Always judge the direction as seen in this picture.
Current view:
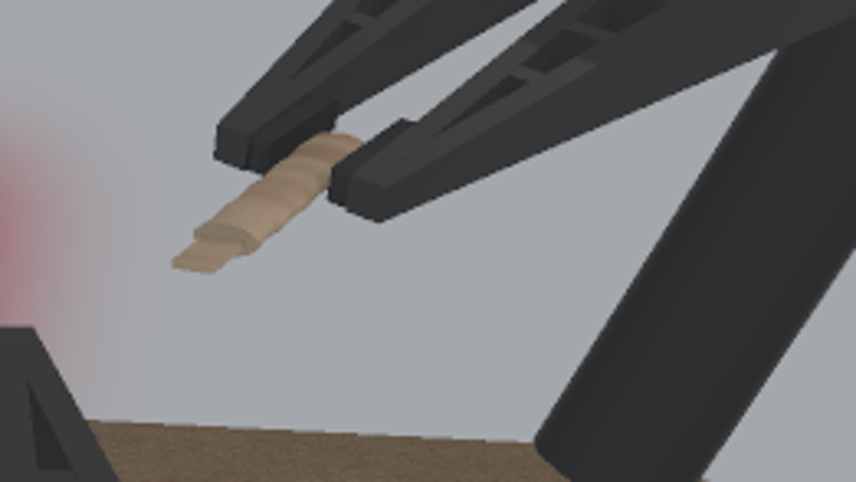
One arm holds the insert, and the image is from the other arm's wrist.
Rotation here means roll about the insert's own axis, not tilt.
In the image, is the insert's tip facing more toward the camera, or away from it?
toward

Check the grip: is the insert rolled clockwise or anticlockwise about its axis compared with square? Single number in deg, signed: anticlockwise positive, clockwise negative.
13

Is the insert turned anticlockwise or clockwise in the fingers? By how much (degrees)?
anticlockwise, 13°
